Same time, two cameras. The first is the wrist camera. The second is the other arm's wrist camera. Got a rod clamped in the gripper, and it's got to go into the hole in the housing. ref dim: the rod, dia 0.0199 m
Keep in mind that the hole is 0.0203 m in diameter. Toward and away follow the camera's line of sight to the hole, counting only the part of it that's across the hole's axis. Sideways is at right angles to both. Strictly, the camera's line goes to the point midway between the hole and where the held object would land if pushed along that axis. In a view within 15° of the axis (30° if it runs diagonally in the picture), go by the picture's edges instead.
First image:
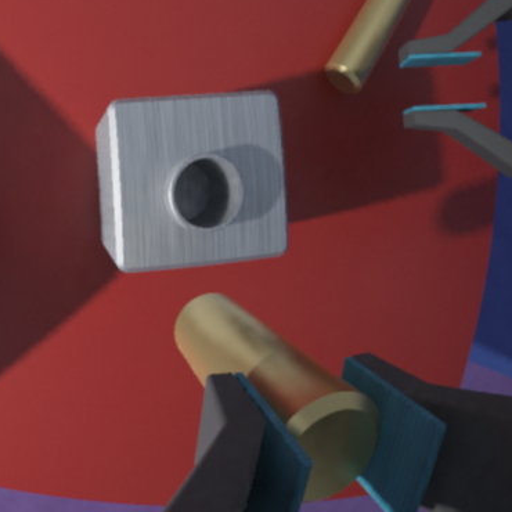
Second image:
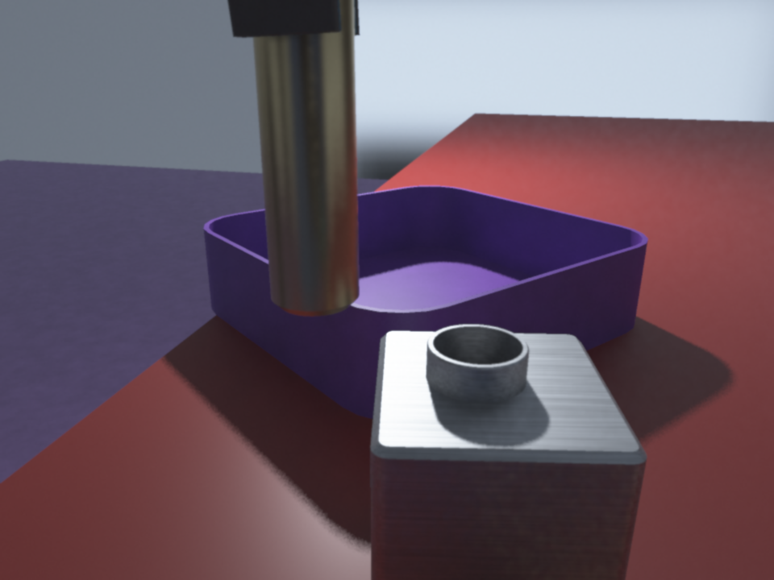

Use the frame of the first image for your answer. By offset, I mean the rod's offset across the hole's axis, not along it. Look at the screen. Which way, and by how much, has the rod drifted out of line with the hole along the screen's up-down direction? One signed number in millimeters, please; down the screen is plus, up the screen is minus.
+33.0 mm
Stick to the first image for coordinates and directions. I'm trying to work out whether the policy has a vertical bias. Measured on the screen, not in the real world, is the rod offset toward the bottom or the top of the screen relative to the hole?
Bottom
